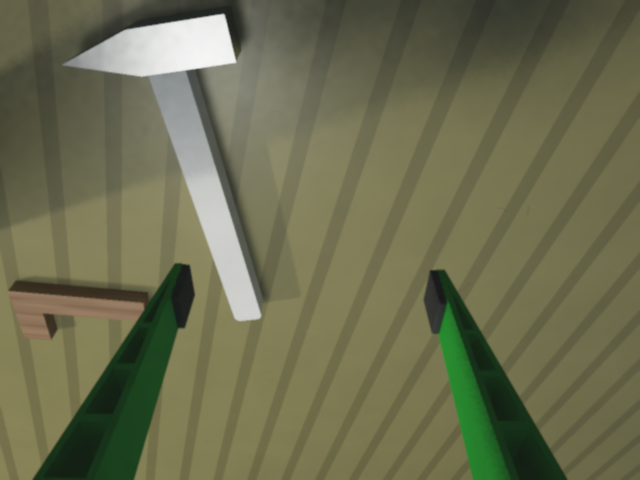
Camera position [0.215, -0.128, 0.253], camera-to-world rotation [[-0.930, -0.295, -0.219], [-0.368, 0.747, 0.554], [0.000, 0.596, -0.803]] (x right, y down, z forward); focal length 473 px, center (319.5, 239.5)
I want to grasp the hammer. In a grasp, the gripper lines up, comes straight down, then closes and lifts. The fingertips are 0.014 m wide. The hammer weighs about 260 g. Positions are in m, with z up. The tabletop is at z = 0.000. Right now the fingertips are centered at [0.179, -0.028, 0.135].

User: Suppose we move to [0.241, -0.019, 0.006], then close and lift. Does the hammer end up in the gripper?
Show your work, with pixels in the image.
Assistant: Open fingertips: [126, 100] and [272, 104]
Their height above the table: 0.006 m
Way in: clear.
The fingers overlap it by 0.010 m from their tips.
Width at the pads: 0.022 m
Once gripped, the pads press on it head-on.
Weight: about 260 g
Center of mass: [174, 68], 0.019 m horizontally from the middle of where it's gripped
The pads can hold that.
Answer: Yes
